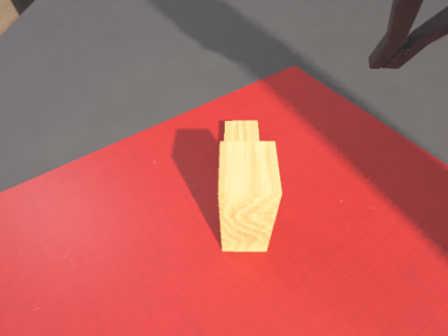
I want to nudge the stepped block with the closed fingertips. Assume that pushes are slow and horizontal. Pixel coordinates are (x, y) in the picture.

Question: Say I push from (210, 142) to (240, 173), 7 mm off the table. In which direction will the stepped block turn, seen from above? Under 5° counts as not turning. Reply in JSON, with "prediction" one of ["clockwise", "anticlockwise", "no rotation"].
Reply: {"prediction": "clockwise"}
